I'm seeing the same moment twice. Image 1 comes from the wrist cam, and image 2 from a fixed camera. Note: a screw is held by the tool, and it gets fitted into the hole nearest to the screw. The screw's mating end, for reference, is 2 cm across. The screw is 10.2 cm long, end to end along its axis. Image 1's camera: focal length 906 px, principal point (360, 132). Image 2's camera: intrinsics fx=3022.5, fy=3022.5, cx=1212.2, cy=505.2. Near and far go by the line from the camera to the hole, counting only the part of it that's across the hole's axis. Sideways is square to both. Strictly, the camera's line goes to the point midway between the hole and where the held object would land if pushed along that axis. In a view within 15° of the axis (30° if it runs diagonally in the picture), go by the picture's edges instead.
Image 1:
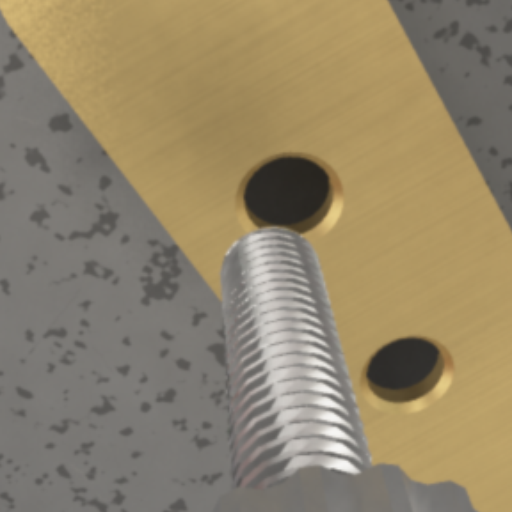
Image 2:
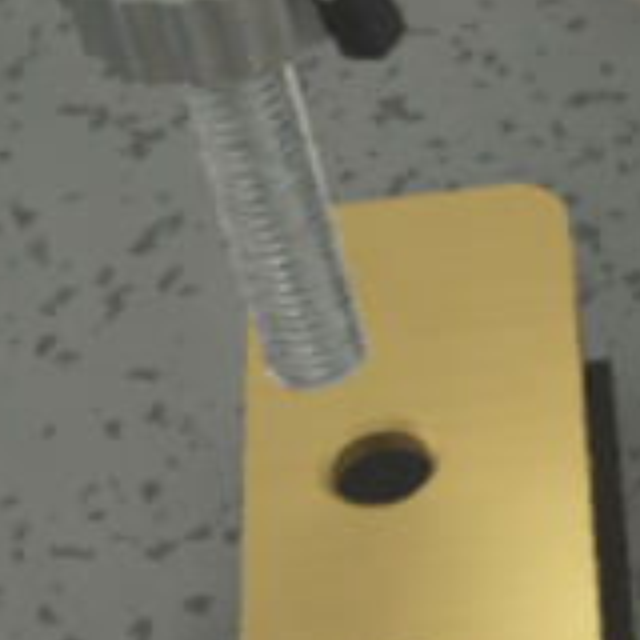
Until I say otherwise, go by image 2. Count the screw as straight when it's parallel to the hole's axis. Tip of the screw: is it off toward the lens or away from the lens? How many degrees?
Toward the lens, 3.4°
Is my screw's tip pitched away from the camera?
No.
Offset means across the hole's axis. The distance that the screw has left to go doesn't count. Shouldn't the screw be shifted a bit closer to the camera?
Yes
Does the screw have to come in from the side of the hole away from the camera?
Yes
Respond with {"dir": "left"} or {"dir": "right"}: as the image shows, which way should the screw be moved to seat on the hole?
{"dir": "right"}
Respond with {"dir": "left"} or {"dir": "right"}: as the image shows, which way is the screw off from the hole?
{"dir": "left"}
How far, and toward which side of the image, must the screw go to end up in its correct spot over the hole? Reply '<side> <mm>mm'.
right 5.6mm
